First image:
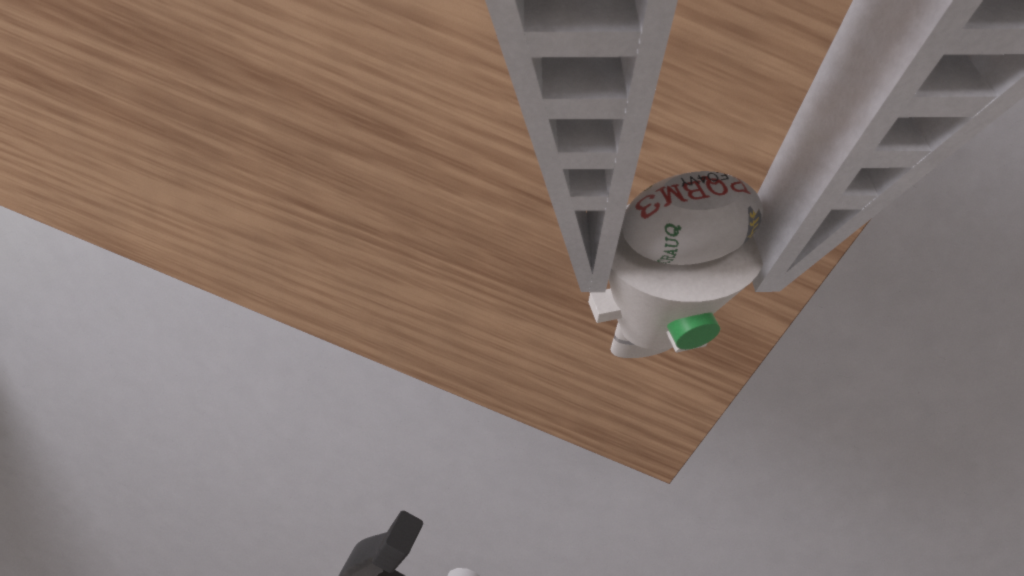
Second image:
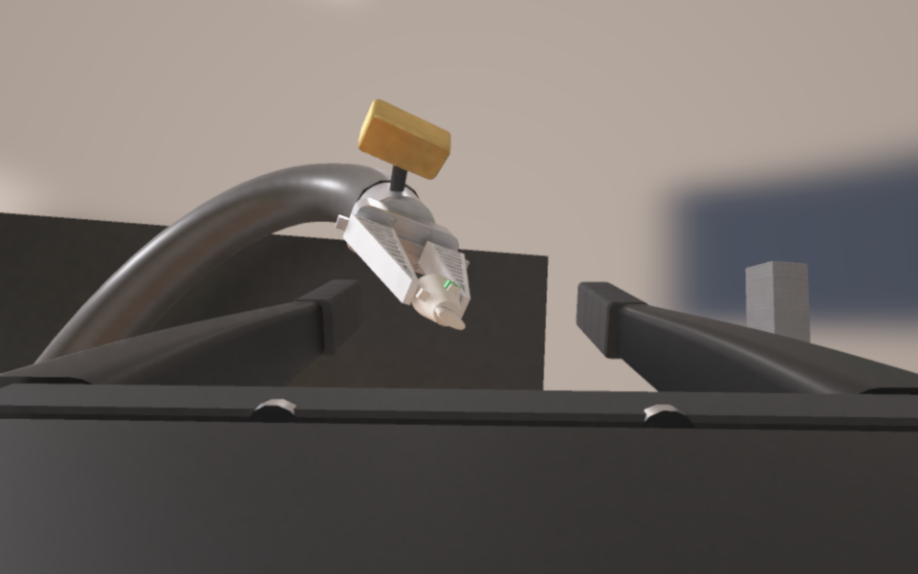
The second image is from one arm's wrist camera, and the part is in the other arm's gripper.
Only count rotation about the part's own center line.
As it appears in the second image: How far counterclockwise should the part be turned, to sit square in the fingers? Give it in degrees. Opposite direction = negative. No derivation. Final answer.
+14
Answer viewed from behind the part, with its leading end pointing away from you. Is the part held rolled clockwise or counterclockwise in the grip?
Counterclockwise
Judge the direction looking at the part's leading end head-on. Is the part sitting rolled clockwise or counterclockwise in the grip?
Clockwise
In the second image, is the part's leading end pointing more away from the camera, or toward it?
Toward
